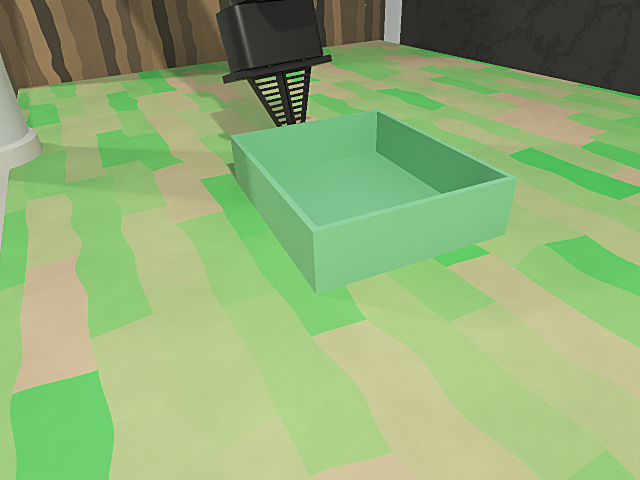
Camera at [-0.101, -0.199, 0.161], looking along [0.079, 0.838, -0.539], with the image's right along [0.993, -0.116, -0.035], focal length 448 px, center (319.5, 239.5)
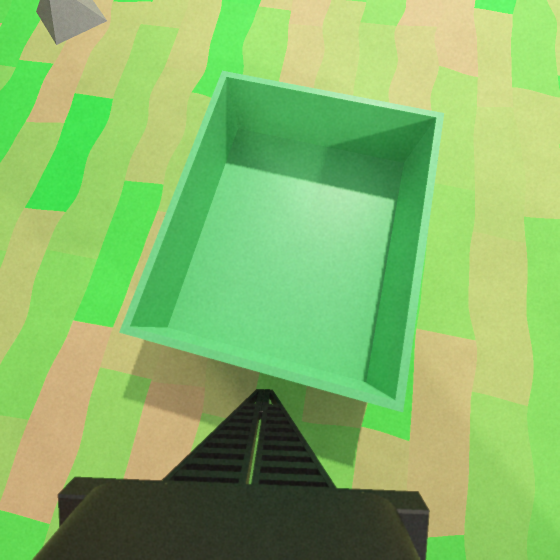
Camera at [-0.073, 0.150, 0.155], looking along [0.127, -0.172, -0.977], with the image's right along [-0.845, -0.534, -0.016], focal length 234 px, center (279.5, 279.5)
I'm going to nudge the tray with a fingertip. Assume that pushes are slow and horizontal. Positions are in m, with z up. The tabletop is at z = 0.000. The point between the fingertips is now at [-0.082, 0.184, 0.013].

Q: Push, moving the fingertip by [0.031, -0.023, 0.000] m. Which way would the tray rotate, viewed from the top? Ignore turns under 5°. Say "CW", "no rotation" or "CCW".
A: CW

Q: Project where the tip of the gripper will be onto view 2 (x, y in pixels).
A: [241, 326]
